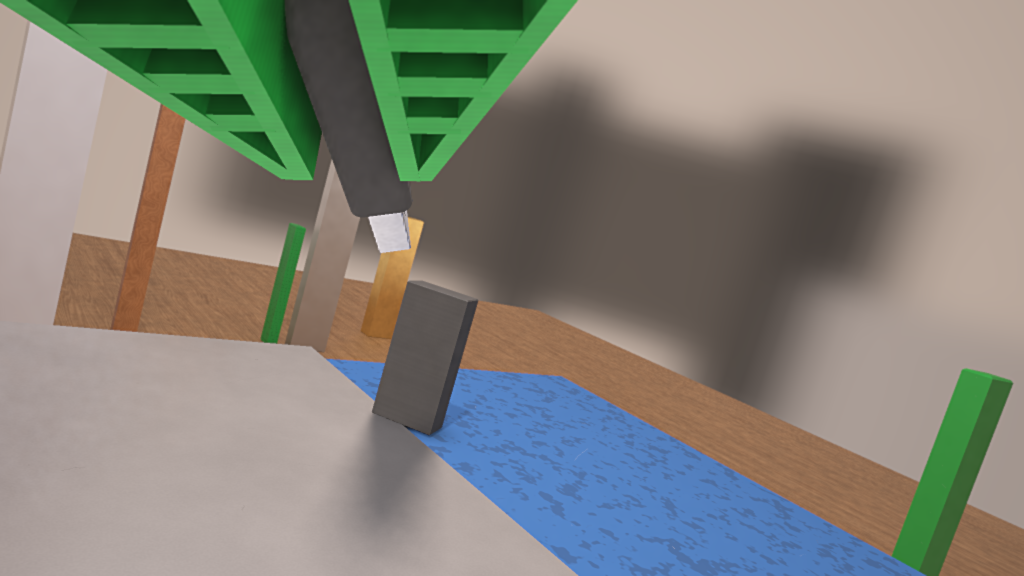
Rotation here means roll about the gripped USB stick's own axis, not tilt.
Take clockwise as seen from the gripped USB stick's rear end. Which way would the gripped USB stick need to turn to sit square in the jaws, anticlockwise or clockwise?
Clockwise
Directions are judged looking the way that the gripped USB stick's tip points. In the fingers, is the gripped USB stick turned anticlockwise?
Yes
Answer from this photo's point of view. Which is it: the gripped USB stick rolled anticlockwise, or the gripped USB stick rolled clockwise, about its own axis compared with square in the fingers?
Anticlockwise
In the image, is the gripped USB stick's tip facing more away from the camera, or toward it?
Away
